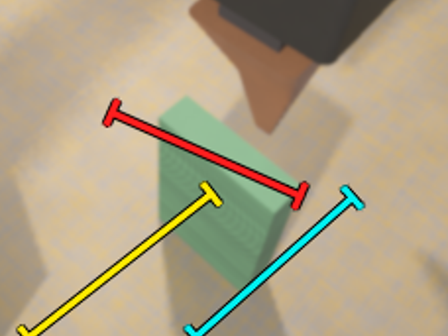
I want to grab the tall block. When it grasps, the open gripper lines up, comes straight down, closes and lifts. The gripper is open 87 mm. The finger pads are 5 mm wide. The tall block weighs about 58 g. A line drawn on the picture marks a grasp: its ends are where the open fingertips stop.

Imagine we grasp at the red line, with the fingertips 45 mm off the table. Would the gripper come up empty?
Yes.
